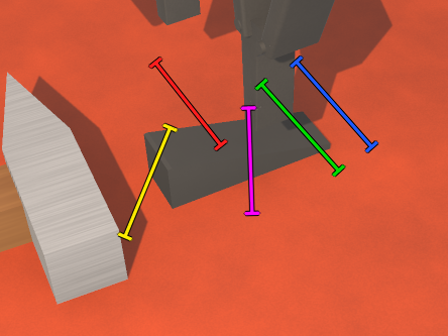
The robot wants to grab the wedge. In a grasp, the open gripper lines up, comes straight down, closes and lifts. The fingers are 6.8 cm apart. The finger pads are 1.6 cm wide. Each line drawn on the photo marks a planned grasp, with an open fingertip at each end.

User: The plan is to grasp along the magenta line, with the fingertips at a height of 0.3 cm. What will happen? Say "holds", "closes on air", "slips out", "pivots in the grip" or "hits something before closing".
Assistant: holds
